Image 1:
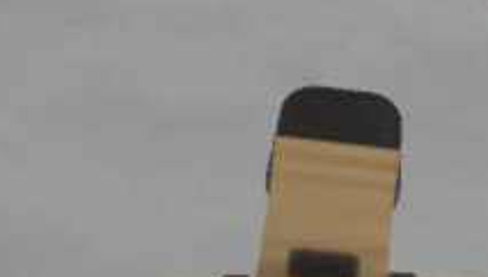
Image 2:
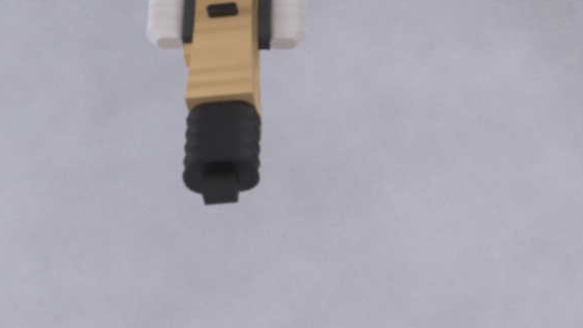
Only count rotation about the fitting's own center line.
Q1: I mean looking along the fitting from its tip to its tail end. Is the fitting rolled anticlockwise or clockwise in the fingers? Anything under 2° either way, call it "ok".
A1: anticlockwise
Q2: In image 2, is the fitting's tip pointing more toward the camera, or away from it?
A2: toward
